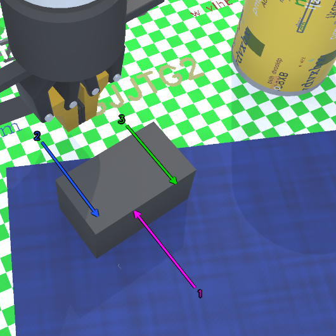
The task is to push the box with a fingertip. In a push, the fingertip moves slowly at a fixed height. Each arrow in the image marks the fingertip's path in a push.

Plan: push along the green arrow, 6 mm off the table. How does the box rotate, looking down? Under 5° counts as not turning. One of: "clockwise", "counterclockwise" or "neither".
clockwise
